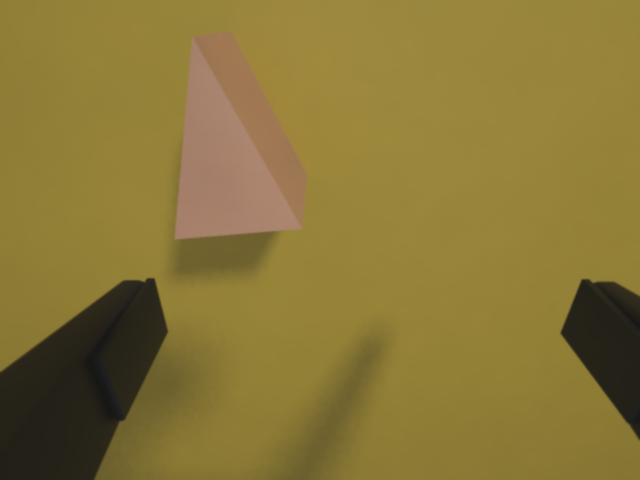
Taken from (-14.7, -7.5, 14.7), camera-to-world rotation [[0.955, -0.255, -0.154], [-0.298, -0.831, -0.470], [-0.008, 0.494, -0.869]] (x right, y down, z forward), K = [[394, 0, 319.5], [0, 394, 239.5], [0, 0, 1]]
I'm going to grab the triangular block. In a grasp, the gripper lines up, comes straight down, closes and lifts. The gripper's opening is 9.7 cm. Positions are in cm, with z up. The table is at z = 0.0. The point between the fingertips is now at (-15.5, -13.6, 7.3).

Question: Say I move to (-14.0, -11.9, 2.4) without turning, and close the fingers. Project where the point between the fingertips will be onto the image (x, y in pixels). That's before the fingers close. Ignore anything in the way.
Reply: (385, 156)

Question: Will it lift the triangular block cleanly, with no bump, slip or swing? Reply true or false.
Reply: false

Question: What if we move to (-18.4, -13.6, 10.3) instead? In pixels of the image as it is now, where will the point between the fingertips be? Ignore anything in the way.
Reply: (225, 447)

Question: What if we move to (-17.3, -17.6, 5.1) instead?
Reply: (337, 367)

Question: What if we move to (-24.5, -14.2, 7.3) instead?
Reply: (61, 395)

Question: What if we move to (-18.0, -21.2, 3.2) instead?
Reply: (343, 392)
